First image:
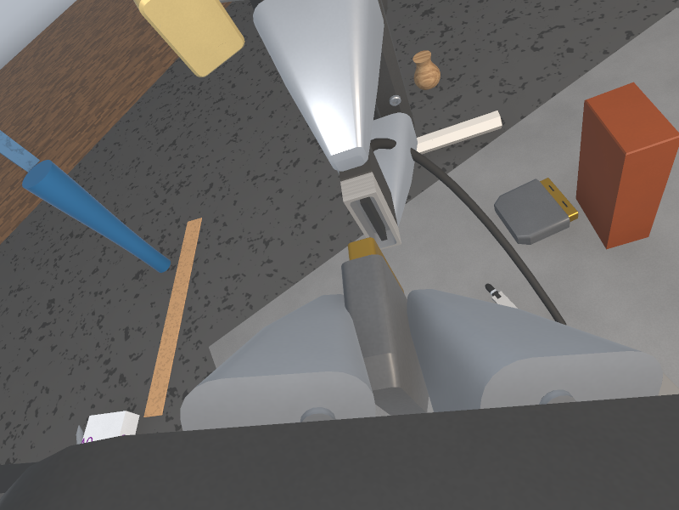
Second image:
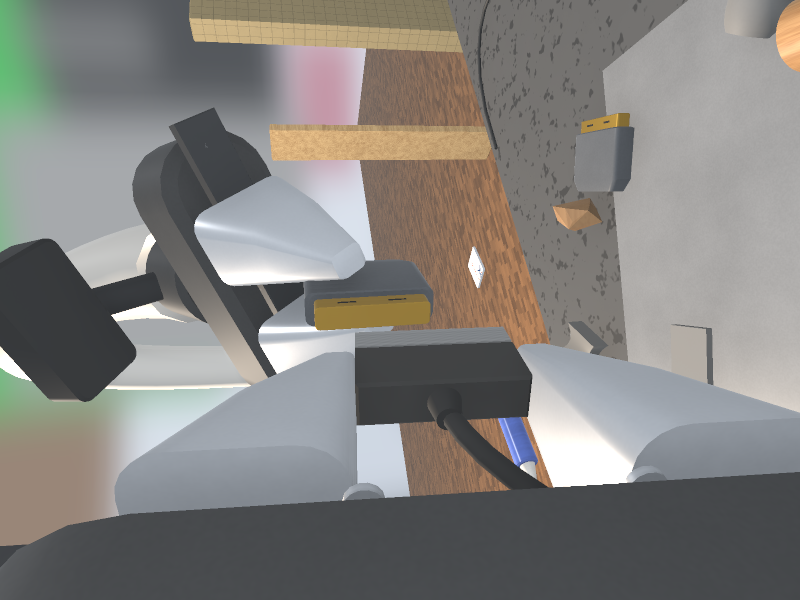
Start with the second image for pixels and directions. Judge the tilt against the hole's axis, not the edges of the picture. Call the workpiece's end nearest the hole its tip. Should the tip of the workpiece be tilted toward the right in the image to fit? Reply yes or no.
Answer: no
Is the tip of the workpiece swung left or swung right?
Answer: It's swung right.
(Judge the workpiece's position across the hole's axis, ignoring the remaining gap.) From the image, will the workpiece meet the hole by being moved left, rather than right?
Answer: No
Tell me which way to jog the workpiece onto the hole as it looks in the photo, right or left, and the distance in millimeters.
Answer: Right, 13.2 millimeters
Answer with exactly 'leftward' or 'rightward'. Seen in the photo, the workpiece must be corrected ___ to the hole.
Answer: rightward
